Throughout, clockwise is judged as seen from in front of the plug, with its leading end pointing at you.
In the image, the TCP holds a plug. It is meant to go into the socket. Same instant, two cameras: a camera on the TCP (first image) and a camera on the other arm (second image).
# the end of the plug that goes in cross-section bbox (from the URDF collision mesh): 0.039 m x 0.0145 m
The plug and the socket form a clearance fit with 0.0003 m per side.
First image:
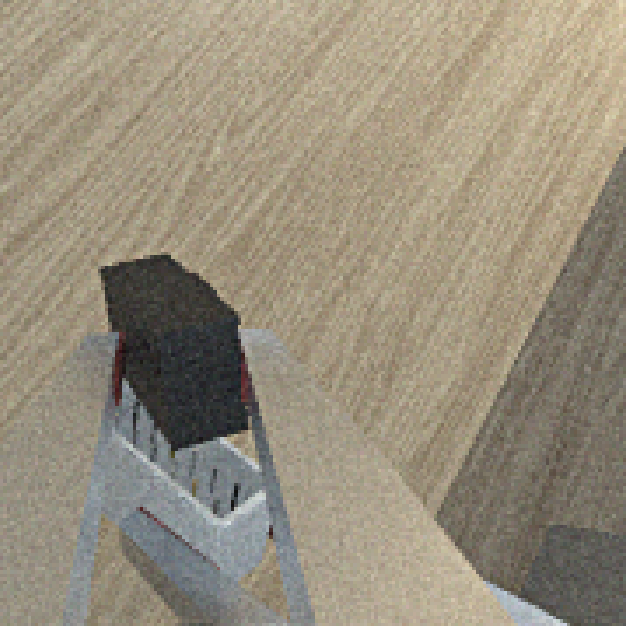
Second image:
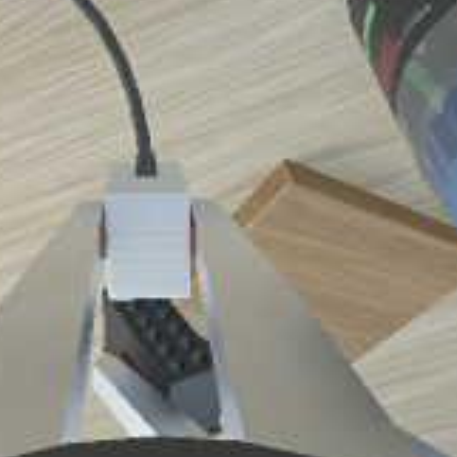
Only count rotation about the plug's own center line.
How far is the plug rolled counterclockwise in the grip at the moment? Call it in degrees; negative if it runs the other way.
-18
